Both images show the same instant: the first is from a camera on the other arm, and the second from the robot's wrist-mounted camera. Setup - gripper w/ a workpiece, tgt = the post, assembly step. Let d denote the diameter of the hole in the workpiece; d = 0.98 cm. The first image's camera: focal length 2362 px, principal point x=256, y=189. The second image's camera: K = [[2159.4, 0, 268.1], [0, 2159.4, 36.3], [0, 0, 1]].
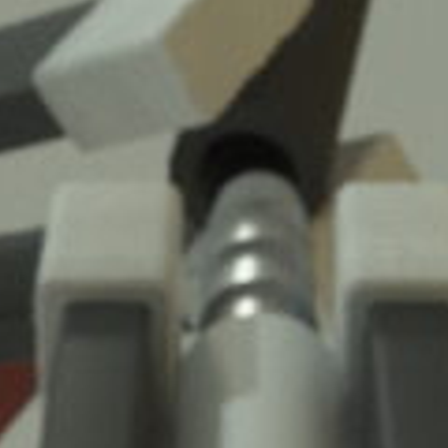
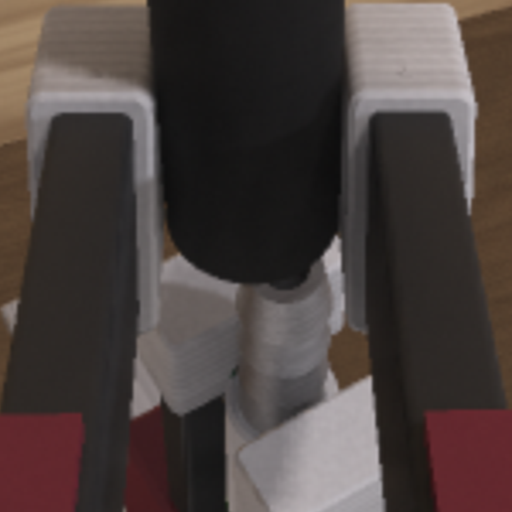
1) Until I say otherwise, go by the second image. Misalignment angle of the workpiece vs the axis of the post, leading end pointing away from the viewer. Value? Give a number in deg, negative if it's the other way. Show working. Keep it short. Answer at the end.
If it were straight, the workpiece would be seen about 28° from end-on
It's seen about 36° from end-on
Its tail end leans 36 - 28 = 8° away from the viewer, so its leading end points toward the viewer
So: -8

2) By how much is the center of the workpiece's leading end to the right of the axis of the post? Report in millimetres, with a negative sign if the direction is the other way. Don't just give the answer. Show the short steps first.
Leading end at x=253, y=213, post at x=285, y=267
Gap along the axis ≈ 16.3 mm
Pushed straight on, it lands at x=253, y=297
Its miss has a component of 31.1 px to the left
Scale that way ≈ 10.84 px/mm
Offset = 31.1 / 10.84 = 2.9 mm
So: -2.9
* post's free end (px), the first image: x=258, y=212
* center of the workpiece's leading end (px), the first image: x=246, y=178
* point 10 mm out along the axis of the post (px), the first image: x=258, y=166
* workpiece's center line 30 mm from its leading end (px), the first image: x=286, y=48
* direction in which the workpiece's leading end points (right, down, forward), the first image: [-0.13, 0.45, -0.88]
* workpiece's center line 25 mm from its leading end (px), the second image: x=246, y=21
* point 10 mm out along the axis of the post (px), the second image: x=286, y=217
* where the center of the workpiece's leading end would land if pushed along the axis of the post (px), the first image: x=245, y=254
